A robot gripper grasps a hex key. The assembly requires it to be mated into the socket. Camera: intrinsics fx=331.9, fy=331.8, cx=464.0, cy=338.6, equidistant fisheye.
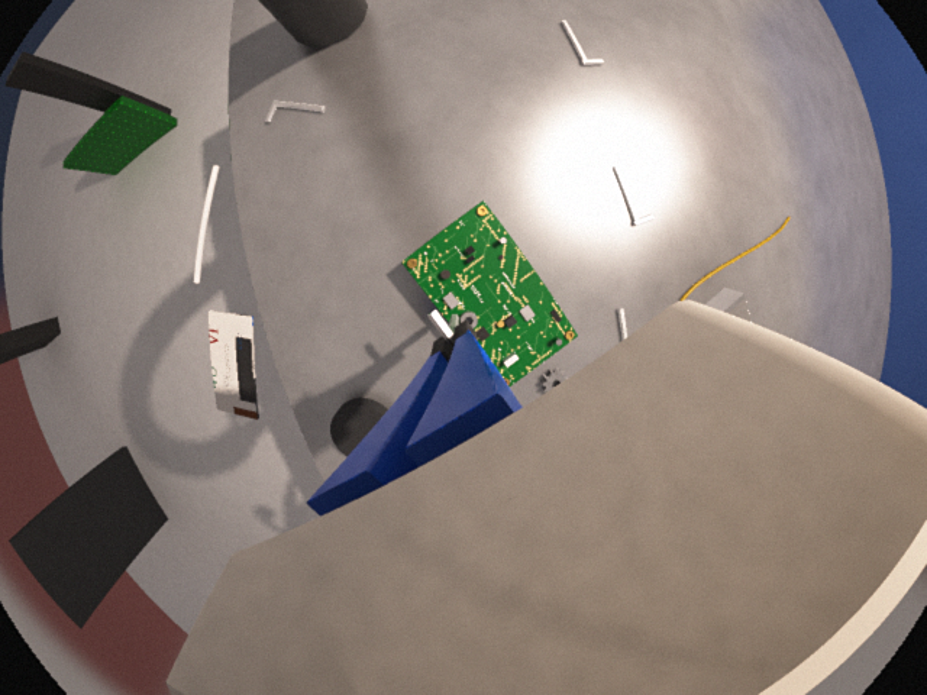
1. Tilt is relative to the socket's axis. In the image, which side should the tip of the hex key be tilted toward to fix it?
Left
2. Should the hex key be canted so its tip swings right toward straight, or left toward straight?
Left
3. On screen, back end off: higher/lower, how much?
Lower, 3°
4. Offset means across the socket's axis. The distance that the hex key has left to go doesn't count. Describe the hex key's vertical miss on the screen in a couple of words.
Too far up
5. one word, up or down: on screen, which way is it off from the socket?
up
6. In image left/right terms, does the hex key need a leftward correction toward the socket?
No
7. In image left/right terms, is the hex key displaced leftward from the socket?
Yes
